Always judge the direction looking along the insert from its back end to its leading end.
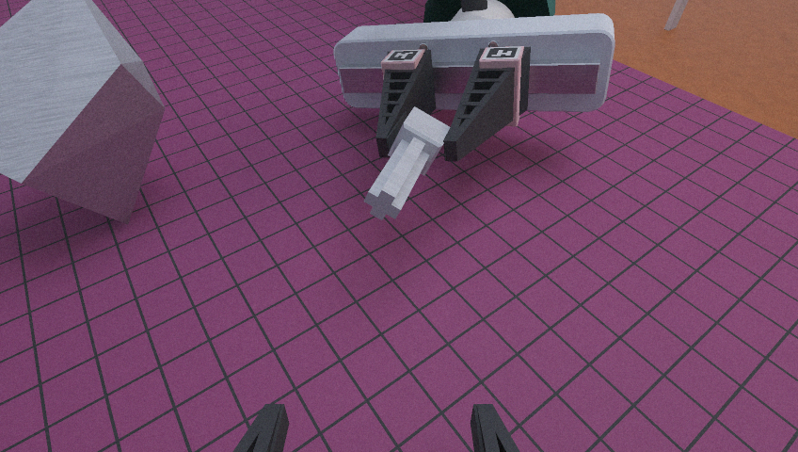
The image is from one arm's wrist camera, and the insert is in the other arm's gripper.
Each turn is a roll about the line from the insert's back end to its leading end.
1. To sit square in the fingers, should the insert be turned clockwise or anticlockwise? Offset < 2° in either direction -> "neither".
clockwise
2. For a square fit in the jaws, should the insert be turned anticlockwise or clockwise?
clockwise
